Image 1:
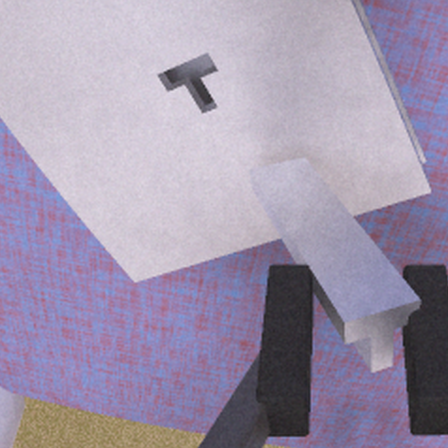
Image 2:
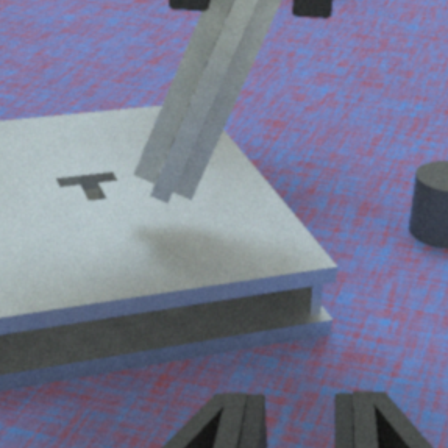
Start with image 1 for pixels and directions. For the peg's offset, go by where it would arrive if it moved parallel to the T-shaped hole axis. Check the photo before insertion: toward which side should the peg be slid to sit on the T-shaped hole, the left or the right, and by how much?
The left, 30.0 mm
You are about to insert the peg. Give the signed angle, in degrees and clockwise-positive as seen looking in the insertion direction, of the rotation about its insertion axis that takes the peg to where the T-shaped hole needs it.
-22°
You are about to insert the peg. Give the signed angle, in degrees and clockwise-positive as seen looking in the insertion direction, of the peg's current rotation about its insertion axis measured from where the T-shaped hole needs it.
+22°
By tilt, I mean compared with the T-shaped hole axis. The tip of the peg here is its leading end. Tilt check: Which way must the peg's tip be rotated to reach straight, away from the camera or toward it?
The tip must be rotated 16° toward the camera.
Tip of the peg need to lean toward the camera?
Yes
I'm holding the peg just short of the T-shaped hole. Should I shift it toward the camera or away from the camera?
I should shift it toward the camera.
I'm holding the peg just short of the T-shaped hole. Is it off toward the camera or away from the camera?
It's off away from the camera.
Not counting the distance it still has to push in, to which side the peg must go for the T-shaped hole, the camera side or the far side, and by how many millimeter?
To the camera side, 18.9 mm.
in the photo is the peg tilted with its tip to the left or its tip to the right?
left
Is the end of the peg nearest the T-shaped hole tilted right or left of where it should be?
left
